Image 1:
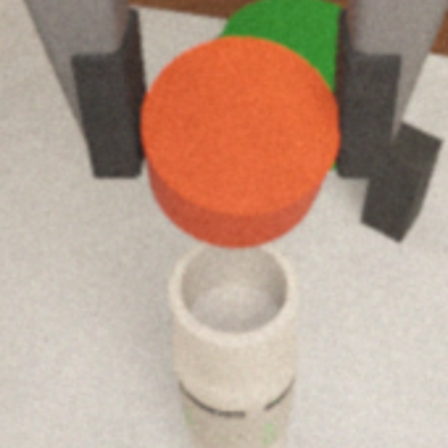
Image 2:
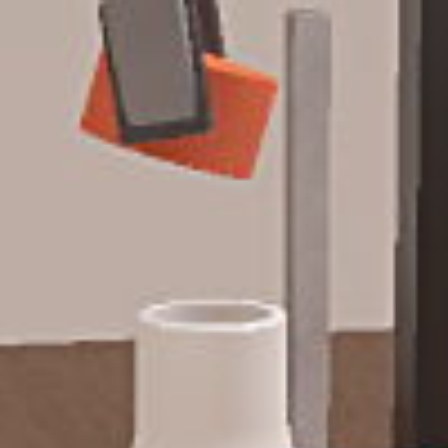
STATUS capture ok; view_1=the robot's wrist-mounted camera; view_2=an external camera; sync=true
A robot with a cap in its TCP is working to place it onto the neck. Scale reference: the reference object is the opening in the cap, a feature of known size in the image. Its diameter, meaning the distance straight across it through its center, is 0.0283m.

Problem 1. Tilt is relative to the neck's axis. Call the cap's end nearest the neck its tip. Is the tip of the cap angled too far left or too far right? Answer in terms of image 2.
Too far left
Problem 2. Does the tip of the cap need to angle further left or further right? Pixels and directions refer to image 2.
Further right
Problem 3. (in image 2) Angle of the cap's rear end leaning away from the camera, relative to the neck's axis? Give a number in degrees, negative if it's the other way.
3
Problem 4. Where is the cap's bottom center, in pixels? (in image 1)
(235, 165)
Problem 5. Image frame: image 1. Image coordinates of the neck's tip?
(234, 286)
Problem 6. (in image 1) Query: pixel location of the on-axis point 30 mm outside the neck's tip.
(233, 195)
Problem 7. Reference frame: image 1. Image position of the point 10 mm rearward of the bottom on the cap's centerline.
(238, 140)
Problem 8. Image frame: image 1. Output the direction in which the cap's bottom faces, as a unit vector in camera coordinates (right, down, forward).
[-0.16, 0.45, 0.88]
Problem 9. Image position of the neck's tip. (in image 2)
(211, 313)
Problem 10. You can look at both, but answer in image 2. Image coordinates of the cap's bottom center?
(165, 152)
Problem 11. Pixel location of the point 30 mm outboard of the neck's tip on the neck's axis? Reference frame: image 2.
(211, 144)
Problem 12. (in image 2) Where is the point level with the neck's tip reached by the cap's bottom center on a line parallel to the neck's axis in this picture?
(166, 313)
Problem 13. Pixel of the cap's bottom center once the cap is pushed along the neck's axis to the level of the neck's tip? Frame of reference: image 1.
(235, 253)
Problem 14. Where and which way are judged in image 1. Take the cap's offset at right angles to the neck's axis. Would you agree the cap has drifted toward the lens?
No
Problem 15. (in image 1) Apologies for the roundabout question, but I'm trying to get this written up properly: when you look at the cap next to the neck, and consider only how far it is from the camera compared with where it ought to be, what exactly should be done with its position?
Move it closer to the camera
